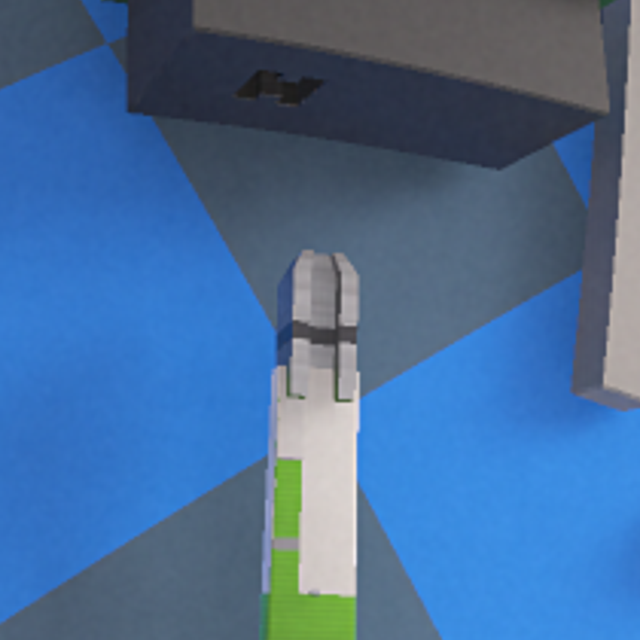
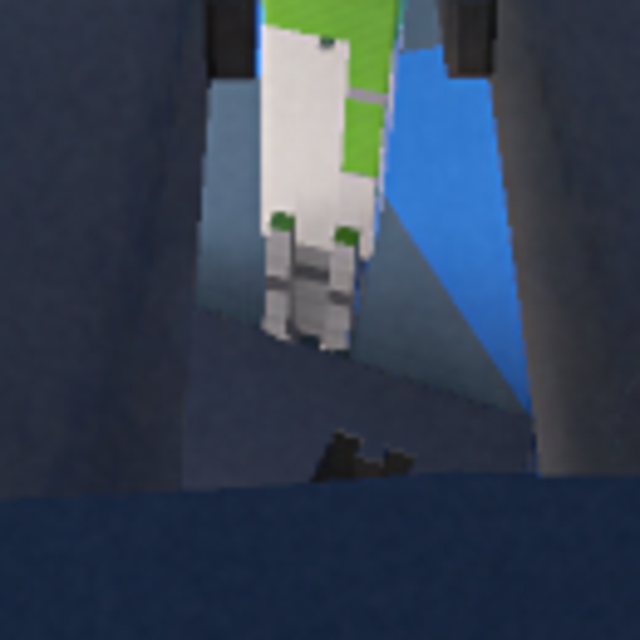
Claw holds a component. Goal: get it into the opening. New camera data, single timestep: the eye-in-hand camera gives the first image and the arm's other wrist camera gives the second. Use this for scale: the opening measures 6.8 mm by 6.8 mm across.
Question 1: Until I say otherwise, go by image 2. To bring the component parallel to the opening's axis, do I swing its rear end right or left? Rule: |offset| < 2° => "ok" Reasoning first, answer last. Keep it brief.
Tip at (314, 325)
30 mm back along its center line: (332, 44)
If it were straight, that would be at (310, 36)
The difference has a component of 22.5 px right
At about 16.02 px/mm, that's 22.5 / 16.02 = 1.4 mm
Its rear end leans asin(1.4 / 30) = 3° that way, so its tip points left
=> Left
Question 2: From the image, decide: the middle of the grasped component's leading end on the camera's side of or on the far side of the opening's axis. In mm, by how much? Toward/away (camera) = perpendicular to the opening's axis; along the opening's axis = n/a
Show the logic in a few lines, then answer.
Image 2: tip at (314, 325), opening at (358, 476)
Image 1: tip at (317, 257), opening at (279, 89)
Let g be the gap along the axis, d the offset away from image 2's camera, and s the offset to the right in image 2
s ≈ -3.4 mm
In image 2 it looks 11.2 mm out along the axis: 0.54 g + 0.84 d + 0.02 s = 11.2
In image 1 it looks 16.2 mm out along the axis: 0.91 g + 0.41 d - 0.01 s = 16.2
Solving: g = 16.5 mm, d = 2.8 mm
=> 2.8 mm to the far side
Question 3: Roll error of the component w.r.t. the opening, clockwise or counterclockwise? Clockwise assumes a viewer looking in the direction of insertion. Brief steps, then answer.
Across its tip, its midline runs from (289, 319) to (339, 330)
Matched to the opening, that would run from (291, 316) to (338, 333)
So it's rolled about 9° counterclockwise
=> Counterclockwise
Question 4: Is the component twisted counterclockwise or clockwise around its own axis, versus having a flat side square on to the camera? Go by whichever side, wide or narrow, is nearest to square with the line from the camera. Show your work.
Across its tip, its midline runs from (289, 319) to (339, 330)
Square to the camera, that would run from (288, 323) to (340, 326)
So it's rolled about 12° clockwise
=> Clockwise
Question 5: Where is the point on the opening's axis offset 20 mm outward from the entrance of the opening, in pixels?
(361, 327)
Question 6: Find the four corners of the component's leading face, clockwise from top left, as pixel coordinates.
(296, 299), (346, 310), (333, 351), (282, 339)
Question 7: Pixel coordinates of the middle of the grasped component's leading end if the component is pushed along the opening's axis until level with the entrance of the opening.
(316, 446)
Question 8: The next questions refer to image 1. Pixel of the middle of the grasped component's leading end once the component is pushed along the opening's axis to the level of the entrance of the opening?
(313, 100)
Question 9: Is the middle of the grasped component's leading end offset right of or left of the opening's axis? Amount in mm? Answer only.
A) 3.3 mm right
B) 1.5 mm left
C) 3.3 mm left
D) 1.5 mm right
A
